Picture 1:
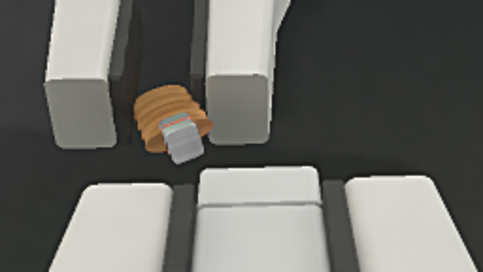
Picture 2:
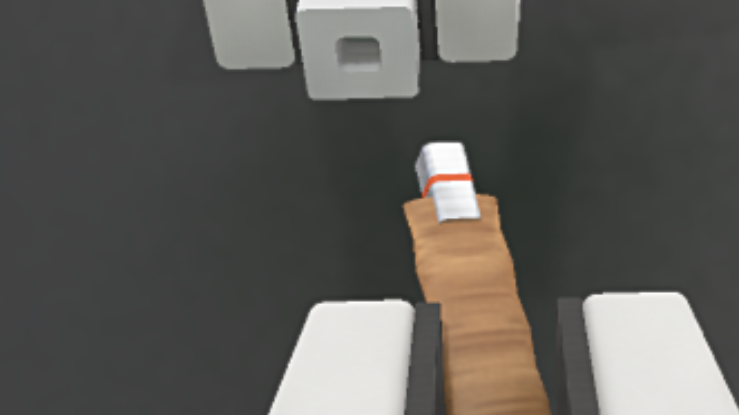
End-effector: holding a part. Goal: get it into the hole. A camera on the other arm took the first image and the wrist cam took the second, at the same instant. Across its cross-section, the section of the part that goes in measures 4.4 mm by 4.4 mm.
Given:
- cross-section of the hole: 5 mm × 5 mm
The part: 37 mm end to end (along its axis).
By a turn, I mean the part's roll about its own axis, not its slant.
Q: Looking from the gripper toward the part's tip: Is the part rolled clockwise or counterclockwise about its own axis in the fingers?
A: clockwise
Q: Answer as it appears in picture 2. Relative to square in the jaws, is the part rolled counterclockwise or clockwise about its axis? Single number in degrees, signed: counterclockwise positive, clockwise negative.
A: -17
